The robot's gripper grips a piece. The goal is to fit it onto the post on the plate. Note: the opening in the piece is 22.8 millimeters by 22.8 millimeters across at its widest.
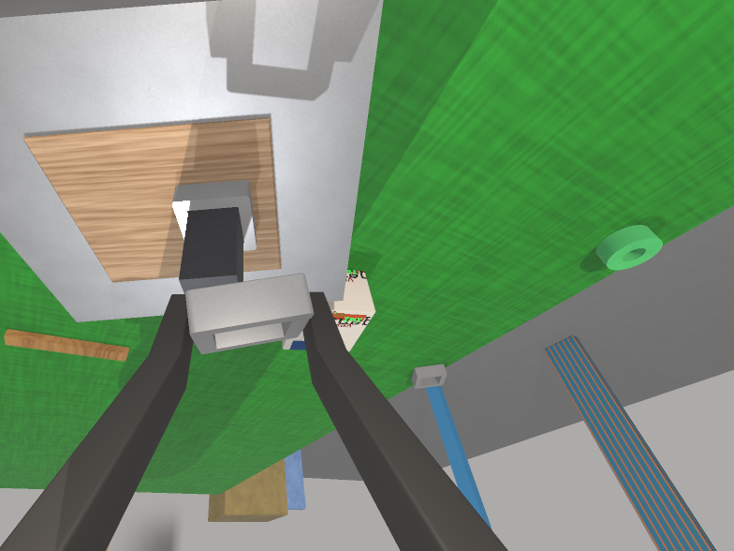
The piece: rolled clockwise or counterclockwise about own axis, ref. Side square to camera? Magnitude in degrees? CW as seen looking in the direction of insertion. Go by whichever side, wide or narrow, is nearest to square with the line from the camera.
4° clockwise
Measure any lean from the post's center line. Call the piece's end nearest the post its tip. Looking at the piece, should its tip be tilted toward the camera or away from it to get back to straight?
away
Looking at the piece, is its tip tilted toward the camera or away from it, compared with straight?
toward
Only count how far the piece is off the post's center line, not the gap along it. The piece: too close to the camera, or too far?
Too close
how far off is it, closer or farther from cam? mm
closer, 25.5 mm
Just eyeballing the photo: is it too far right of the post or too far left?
It's too far right.
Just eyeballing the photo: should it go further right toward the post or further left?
It should go further left.
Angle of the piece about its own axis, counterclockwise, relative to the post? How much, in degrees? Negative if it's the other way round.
-6
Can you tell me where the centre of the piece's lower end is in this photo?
[245, 298]
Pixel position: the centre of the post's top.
[212, 294]
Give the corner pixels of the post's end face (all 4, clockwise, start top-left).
[178, 279], [236, 275], [243, 308], [191, 312]
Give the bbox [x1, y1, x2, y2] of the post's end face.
[178, 275, 243, 312]
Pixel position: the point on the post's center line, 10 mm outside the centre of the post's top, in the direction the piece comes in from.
[211, 315]
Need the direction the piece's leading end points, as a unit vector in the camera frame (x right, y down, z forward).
[-0.19, -0.92, 0.34]
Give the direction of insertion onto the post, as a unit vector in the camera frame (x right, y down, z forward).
[-0.06, -0.76, 0.64]
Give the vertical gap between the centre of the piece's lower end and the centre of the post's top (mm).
20.5
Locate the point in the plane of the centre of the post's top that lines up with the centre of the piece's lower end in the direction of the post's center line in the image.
[245, 251]
